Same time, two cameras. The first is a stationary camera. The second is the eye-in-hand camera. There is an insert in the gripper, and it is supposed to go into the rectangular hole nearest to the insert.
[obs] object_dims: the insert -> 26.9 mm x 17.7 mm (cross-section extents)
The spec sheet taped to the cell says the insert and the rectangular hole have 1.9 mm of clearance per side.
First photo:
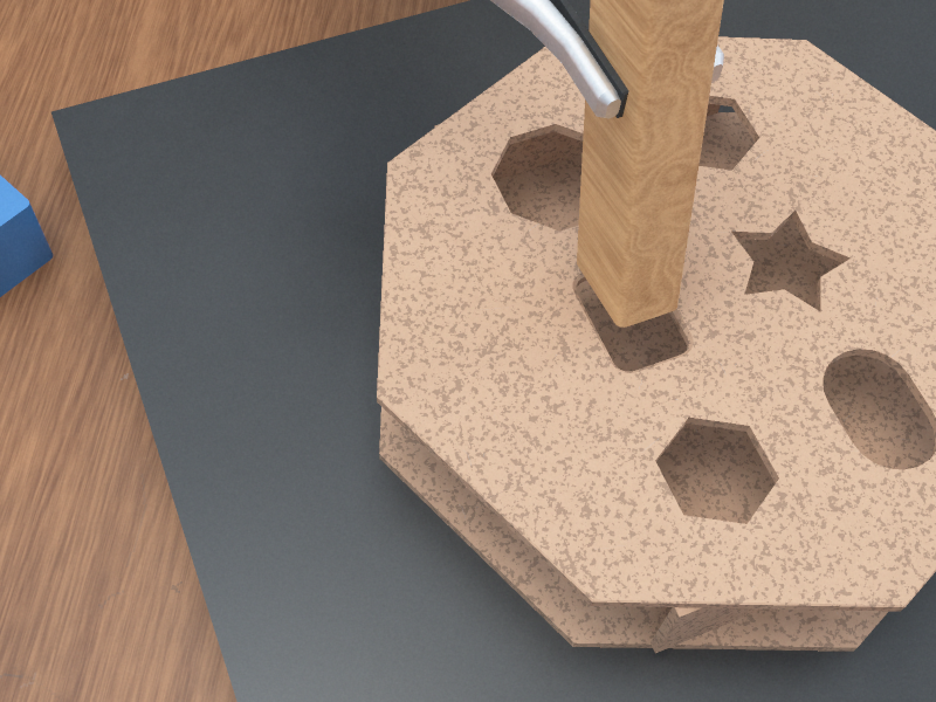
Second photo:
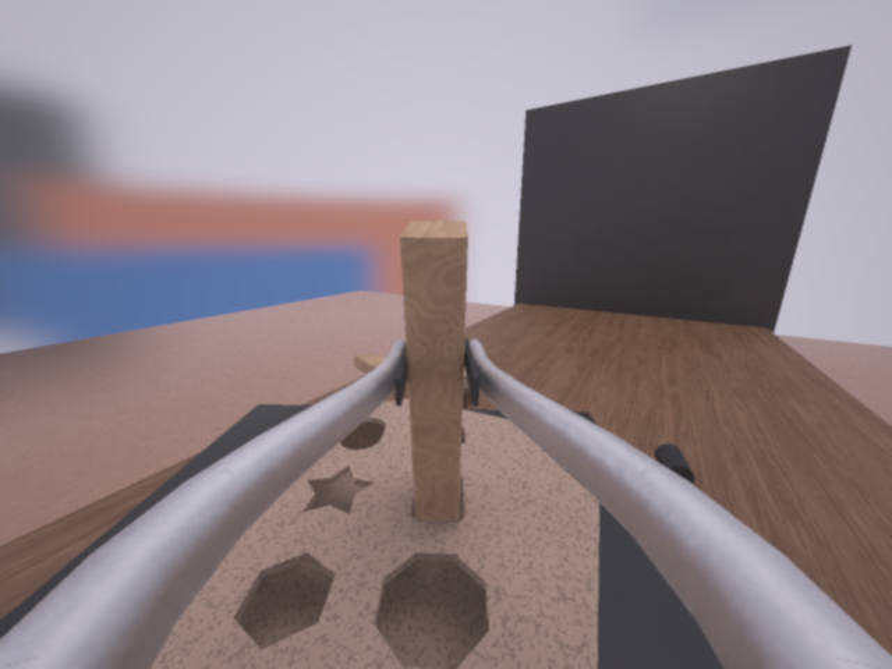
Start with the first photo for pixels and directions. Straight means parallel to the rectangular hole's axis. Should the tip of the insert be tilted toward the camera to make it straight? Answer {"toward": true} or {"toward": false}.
{"toward": false}
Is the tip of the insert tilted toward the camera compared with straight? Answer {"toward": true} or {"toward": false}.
{"toward": true}
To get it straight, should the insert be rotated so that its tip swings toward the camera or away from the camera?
Away from the camera
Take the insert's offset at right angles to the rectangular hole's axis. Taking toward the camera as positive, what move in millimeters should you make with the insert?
4.7 mm
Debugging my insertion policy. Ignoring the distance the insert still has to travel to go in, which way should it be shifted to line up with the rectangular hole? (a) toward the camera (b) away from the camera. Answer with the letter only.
a
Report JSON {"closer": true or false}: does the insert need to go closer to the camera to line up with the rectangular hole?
{"closer": true}
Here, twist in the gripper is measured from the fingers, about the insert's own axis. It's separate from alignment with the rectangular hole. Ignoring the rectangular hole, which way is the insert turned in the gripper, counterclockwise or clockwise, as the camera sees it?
It's turned clockwise in the gripper.
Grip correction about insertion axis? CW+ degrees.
-3°
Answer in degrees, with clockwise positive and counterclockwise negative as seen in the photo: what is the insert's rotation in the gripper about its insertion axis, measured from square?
+3°
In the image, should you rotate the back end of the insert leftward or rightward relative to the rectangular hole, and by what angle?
Rightward, 7°
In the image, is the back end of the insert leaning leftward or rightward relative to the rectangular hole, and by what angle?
Leftward, 7°
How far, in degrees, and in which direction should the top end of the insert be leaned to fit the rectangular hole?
7° to the right
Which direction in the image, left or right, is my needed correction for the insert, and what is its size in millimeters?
Right, 3.8 mm
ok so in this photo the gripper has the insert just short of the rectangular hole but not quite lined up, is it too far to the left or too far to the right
too far to the left
